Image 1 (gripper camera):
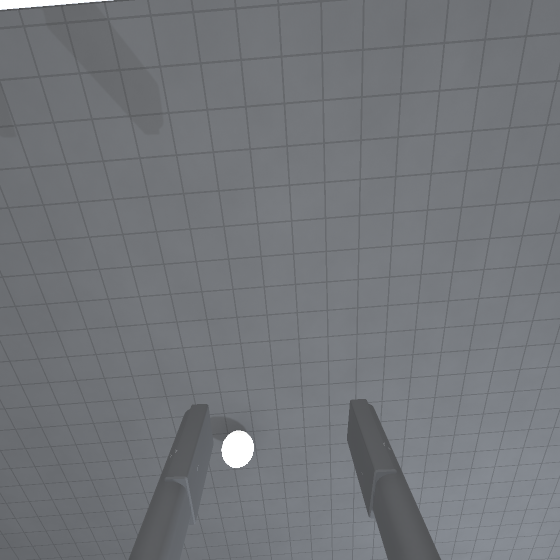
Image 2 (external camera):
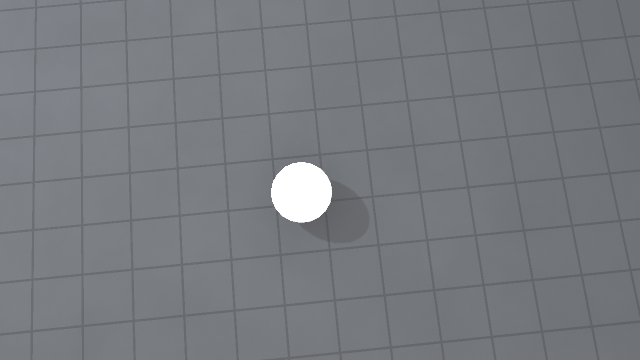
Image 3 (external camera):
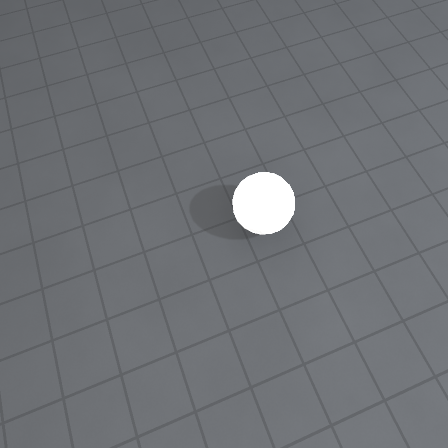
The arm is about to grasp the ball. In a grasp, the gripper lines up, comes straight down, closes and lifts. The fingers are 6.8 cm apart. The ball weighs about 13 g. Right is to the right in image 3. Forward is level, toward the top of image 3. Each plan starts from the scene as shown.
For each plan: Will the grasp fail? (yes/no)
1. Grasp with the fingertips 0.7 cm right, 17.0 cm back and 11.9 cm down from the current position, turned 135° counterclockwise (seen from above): no
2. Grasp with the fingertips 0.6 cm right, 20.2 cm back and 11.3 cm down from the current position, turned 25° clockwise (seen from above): yes
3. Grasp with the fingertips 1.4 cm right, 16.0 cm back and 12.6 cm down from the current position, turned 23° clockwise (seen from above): no
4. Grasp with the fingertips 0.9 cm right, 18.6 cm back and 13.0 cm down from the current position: no
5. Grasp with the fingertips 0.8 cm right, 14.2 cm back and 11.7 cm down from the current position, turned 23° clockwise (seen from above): yes
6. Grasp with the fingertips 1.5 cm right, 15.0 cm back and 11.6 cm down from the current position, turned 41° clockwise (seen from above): yes
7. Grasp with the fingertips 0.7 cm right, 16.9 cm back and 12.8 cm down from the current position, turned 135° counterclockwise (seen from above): no
